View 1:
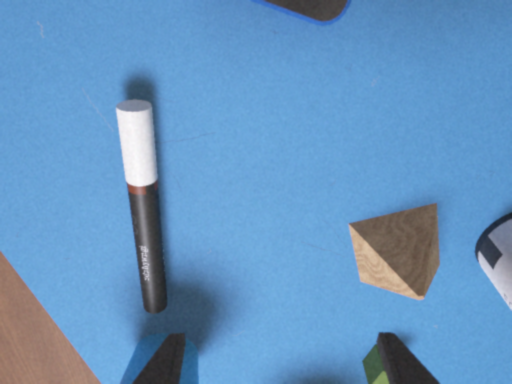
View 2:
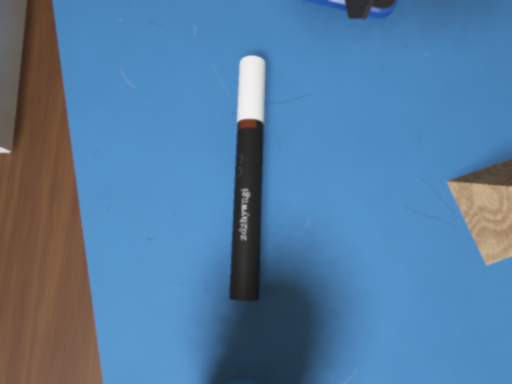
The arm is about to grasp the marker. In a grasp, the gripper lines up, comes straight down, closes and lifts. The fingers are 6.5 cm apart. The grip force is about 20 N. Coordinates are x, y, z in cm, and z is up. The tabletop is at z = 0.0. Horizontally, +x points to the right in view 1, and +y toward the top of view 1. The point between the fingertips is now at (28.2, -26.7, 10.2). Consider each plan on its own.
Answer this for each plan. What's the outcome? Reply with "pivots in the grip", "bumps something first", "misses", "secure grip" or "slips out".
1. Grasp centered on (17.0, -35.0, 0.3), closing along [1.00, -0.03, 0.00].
bumps something first
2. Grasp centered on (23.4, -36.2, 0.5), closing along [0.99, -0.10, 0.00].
bumps something first
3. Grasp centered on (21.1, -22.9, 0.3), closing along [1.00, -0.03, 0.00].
secure grip
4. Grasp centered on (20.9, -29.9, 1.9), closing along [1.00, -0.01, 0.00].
misses
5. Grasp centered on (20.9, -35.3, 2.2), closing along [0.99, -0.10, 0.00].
misses
